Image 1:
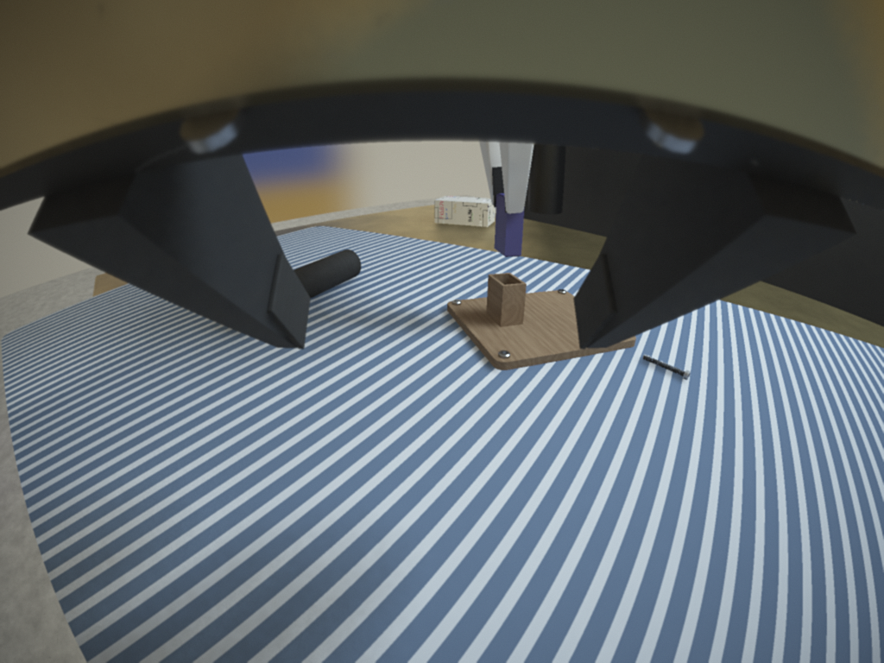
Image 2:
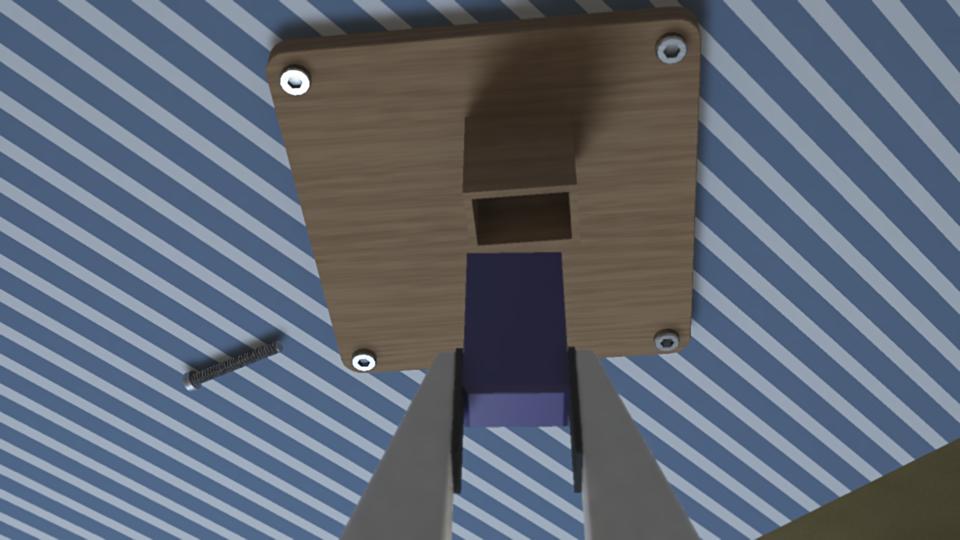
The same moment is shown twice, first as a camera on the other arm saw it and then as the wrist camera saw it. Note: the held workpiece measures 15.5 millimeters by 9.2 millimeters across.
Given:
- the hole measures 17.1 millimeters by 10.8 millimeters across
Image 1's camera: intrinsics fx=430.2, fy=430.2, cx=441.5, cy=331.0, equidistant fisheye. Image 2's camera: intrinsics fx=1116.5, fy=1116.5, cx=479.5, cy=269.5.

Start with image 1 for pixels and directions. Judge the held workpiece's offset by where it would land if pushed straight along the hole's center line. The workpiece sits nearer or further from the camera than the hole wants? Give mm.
Nearer, 2.0 mm.
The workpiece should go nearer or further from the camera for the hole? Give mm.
Further, 2.0 mm.
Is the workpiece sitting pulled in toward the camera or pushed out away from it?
Pulled in toward the camera, 2.0 mm.
